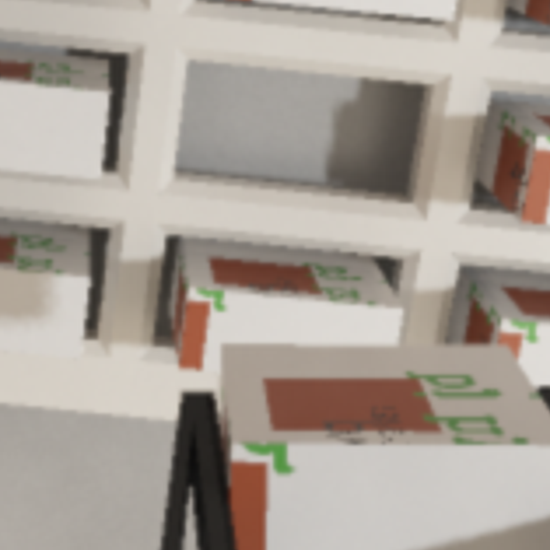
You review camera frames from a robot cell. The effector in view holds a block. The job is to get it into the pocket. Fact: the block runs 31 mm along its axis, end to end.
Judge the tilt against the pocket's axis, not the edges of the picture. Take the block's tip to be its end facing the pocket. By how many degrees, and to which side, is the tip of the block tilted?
2° to the right
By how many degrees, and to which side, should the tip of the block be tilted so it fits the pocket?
2° to the left
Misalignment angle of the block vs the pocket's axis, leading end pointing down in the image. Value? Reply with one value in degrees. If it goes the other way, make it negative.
0
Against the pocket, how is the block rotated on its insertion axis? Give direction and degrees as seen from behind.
Anticlockwise 6°
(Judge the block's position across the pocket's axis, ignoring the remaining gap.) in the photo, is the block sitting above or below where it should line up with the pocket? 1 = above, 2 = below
2
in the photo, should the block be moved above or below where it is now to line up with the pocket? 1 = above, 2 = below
1
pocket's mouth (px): (303, 134)
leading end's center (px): (360, 397)
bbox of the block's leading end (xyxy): [218, 343, 507, 451]
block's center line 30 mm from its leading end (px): (395, 501)
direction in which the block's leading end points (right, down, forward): [0.07, -0.33, 0.94]
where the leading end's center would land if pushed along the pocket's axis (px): (287, 231)
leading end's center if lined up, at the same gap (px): (384, 268)
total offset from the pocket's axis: 15 mm
